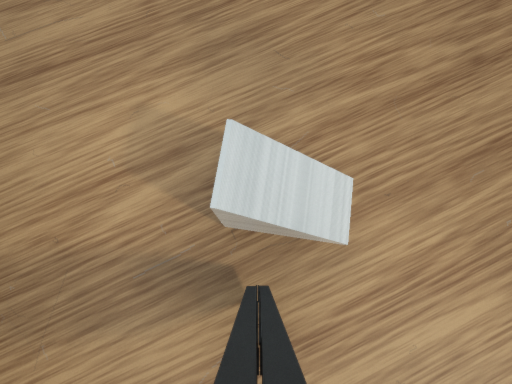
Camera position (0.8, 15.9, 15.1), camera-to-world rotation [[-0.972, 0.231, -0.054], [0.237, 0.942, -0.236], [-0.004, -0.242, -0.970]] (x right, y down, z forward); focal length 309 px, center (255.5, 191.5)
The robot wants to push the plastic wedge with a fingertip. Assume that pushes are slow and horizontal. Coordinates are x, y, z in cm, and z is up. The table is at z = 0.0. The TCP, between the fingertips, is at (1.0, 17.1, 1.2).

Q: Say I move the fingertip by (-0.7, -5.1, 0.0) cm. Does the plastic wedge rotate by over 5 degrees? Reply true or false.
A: true
